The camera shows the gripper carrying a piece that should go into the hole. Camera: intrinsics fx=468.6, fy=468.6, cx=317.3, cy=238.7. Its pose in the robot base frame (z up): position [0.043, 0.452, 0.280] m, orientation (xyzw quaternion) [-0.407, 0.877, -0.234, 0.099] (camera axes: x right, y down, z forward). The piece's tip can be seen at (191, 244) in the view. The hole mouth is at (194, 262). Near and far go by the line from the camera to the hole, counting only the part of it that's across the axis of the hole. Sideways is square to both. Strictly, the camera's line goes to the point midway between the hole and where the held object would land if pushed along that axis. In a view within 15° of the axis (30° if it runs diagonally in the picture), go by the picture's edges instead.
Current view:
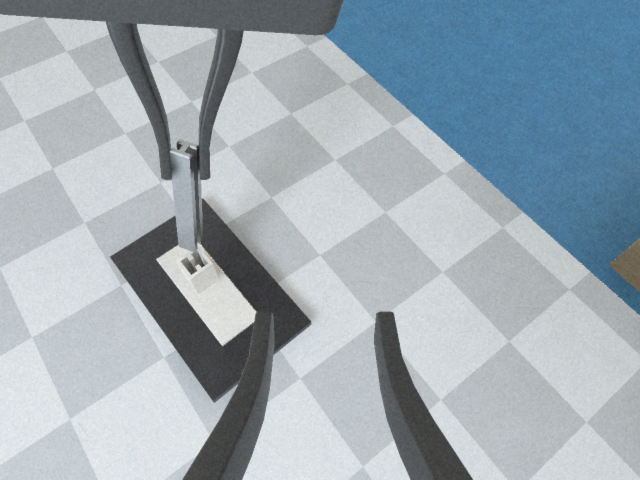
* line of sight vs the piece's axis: 36 degrees
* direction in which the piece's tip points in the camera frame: [-0.17, 0.60, 0.78]
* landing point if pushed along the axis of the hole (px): (192, 246)

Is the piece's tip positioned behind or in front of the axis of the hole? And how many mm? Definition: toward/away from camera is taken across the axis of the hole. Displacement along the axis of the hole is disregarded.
behind, 10.5 mm

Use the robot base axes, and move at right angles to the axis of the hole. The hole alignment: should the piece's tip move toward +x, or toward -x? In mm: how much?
-x, 9.7 mm

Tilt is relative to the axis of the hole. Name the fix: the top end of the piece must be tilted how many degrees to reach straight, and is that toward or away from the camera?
3 degrees toward the camera

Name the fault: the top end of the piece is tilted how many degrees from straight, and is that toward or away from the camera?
3 degrees away from the camera

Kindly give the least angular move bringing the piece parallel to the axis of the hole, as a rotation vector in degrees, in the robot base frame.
[-12, 0, 0]

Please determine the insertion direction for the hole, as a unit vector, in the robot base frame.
[0.00, 0.00, -1.00]

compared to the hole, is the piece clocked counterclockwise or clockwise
counterclockwise

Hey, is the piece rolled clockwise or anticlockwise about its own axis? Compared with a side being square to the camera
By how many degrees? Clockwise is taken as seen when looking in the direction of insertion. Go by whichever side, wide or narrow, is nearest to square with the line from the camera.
clockwise, 30 degrees

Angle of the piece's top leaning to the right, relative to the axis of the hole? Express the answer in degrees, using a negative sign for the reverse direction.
12

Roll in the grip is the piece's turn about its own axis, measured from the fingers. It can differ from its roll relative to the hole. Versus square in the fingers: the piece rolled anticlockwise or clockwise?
clockwise
